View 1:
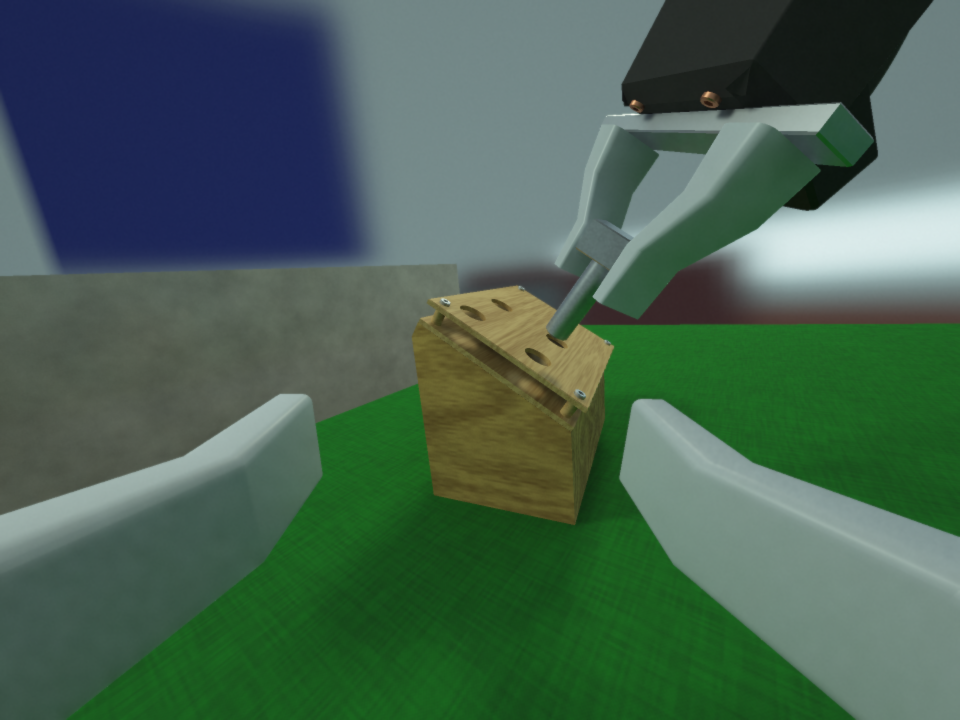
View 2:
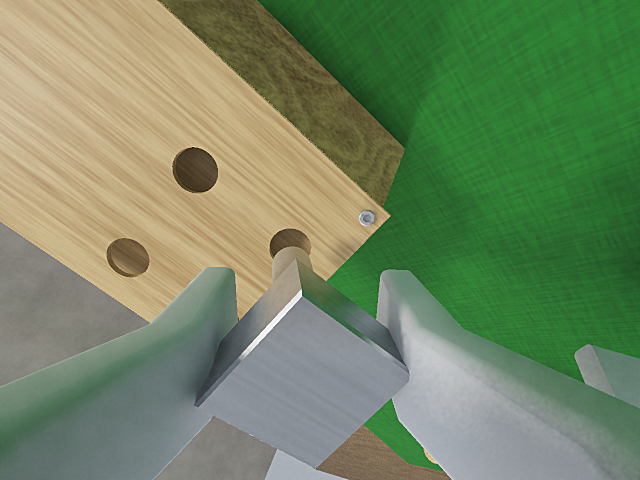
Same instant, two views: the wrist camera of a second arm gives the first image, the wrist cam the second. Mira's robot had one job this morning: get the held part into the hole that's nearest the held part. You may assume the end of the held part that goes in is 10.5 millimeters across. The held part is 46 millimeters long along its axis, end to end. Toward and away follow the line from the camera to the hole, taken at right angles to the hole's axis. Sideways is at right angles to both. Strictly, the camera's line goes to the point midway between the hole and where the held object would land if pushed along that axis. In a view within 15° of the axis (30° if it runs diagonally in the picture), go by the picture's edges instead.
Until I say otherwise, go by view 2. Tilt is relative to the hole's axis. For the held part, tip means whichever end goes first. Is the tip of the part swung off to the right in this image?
No.
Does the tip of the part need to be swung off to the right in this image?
Yes.
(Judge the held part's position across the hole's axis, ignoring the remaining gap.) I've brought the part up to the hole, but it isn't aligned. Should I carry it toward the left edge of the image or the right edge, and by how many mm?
The left edge, 1.1 mm
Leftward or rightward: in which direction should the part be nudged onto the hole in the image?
Leftward
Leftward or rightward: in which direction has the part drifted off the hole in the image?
Rightward
